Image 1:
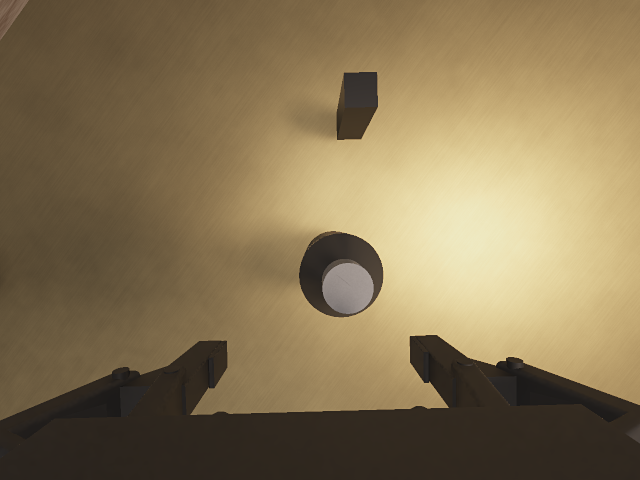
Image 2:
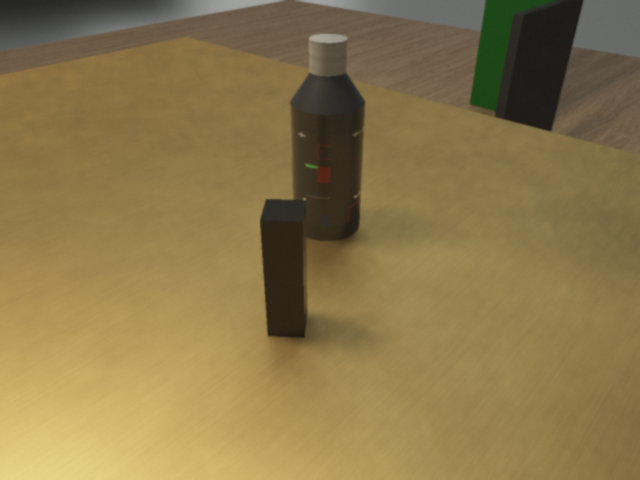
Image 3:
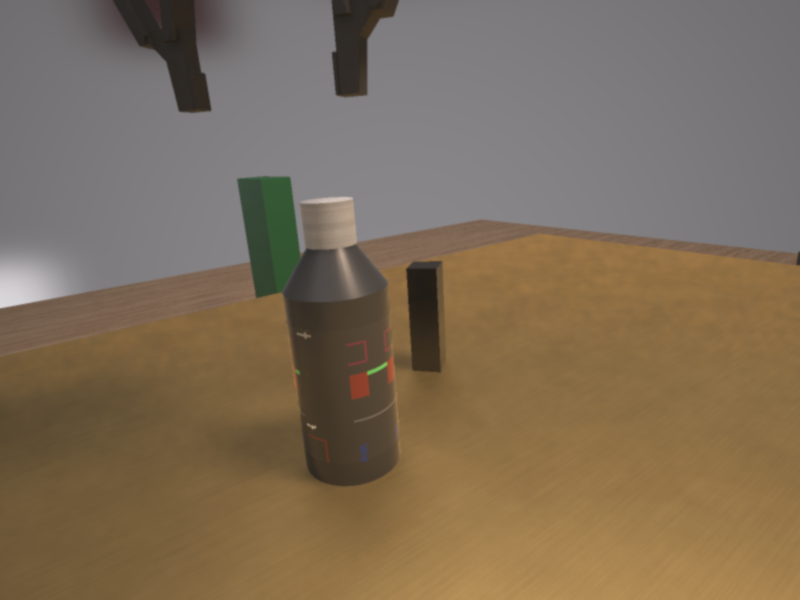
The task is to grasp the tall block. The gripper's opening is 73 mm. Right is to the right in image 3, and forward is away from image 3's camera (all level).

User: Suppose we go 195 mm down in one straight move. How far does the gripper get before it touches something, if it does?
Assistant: About 86 mm
